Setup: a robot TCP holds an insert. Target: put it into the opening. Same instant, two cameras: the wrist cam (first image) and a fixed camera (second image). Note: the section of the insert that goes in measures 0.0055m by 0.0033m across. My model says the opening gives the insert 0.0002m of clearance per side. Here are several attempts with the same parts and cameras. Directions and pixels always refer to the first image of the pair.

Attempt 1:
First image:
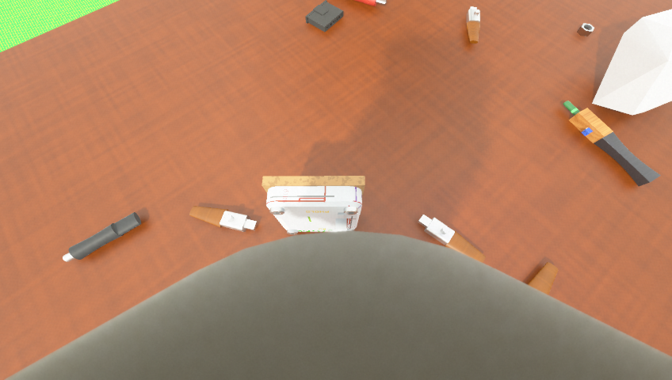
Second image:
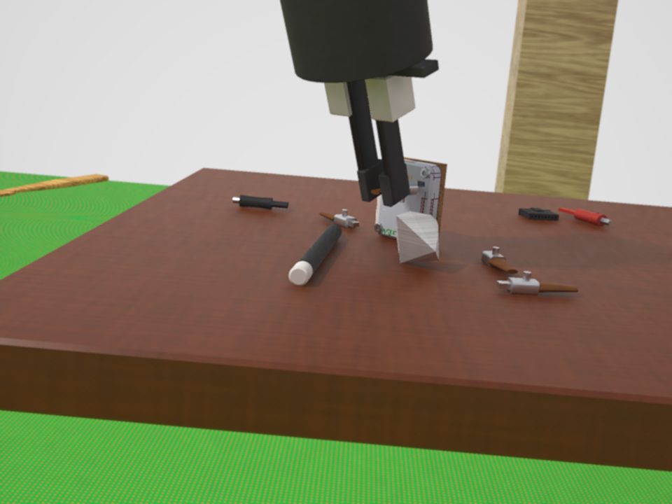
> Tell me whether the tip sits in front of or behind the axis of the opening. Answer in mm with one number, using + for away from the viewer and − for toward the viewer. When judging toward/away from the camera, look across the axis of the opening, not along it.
3.0
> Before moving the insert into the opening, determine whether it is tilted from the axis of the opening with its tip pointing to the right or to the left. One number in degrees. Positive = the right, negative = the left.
-0.2
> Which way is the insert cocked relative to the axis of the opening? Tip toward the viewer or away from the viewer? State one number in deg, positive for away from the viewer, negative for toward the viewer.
0.1
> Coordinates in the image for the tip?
(341, 219)
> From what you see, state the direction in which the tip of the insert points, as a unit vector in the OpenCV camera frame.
[-0.01, -0.93, 0.38]
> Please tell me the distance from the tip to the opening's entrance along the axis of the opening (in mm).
1.9 mm

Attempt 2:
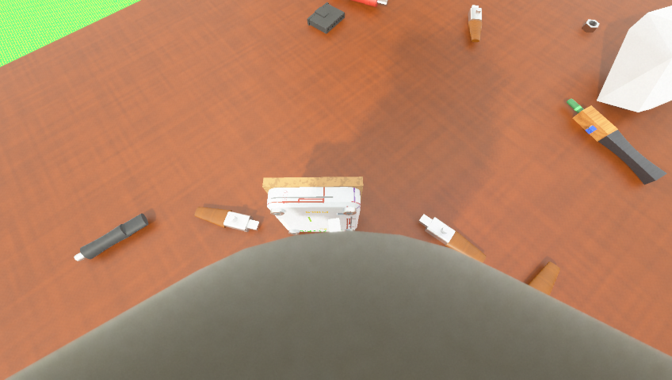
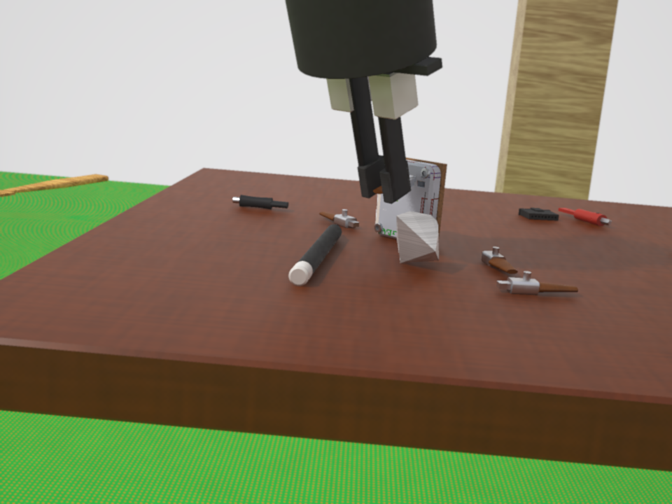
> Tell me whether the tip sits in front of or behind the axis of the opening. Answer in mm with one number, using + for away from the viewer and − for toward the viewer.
-3.2
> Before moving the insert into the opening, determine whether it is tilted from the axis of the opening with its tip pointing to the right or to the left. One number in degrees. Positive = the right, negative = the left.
-8.5
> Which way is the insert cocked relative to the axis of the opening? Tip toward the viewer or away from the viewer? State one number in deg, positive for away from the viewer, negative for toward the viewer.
-7.1
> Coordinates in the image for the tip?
(333, 219)
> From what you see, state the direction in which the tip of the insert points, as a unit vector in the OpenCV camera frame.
[-0.15, -0.96, 0.25]
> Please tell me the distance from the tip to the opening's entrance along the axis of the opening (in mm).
3.6 mm

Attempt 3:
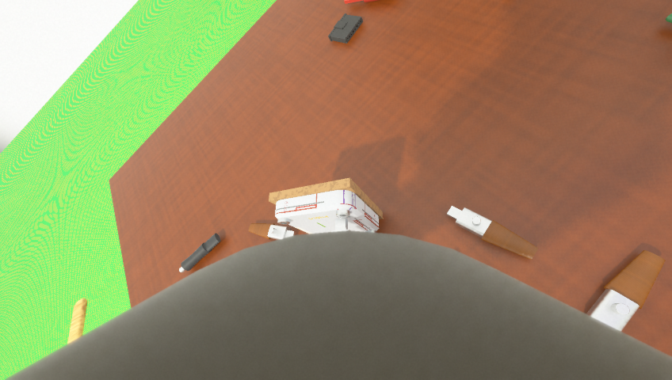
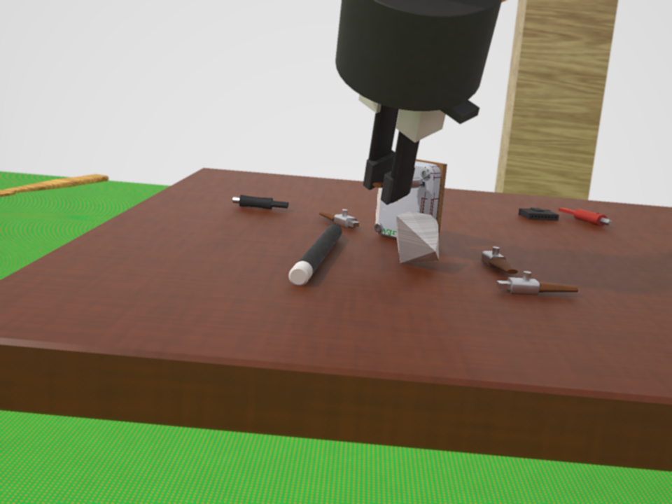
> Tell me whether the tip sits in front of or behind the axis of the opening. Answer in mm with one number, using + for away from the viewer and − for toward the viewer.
-2.2
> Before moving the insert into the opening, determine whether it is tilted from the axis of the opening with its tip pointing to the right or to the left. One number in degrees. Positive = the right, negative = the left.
-0.4
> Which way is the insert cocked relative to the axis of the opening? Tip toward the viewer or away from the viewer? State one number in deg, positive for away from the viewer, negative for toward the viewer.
-1.2
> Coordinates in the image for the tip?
(341, 219)
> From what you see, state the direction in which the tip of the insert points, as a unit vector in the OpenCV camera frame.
[0.00, -0.93, 0.37]
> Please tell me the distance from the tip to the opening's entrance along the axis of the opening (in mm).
2.0 mm
